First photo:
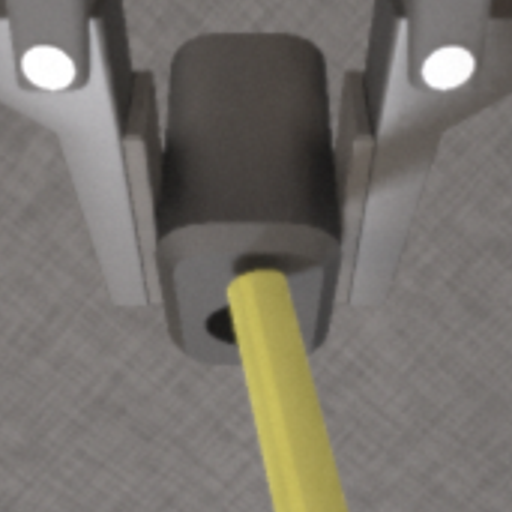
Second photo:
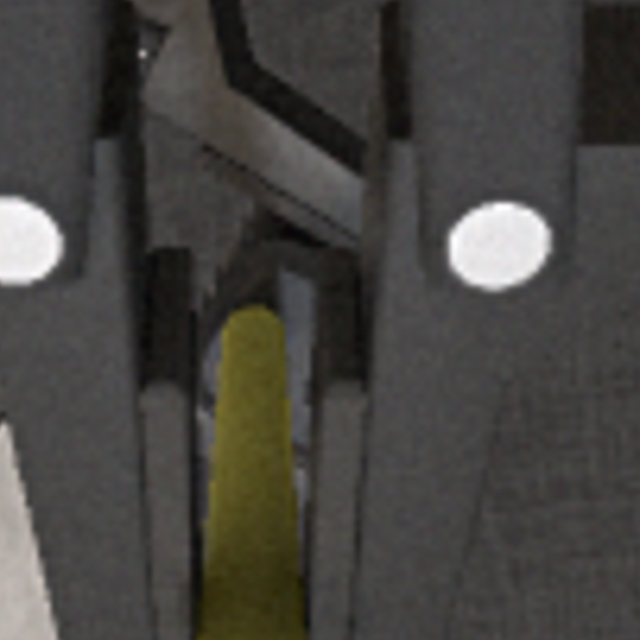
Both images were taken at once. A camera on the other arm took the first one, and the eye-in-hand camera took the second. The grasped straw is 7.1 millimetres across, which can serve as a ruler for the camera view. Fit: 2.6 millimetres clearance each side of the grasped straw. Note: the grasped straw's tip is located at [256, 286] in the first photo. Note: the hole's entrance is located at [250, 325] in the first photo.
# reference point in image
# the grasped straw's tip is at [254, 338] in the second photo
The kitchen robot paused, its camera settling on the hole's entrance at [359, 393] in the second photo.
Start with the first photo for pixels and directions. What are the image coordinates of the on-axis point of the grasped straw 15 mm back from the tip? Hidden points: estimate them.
[285, 406]
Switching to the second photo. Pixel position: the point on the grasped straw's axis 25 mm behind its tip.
[253, 402]
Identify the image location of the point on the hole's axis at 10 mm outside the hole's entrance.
[353, 432]
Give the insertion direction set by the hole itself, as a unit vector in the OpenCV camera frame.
[0.11, -0.55, 0.83]
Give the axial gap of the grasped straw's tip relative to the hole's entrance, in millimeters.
2
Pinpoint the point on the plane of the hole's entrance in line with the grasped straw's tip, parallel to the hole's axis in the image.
[256, 330]
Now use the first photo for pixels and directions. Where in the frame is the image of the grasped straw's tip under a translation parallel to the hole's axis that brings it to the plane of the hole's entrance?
[256, 270]
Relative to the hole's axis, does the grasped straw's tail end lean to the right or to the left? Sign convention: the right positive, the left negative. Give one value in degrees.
12
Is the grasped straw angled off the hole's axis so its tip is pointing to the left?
Yes
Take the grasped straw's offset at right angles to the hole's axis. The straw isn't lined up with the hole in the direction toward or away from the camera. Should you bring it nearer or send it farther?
Farther
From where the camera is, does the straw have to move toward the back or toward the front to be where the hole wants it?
back
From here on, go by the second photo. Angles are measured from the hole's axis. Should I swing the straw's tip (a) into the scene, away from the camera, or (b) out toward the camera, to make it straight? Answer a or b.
b
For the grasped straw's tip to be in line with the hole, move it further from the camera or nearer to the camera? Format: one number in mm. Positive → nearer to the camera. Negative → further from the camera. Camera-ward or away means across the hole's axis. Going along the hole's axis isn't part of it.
-5
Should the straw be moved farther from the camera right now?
Yes
